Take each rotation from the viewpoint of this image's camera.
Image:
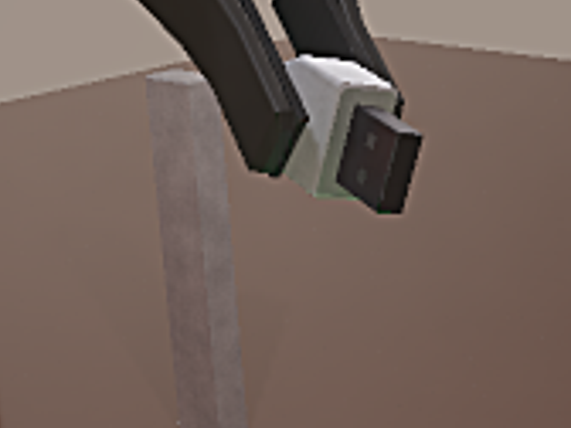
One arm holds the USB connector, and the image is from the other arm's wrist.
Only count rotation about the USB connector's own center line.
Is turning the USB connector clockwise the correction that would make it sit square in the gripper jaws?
No
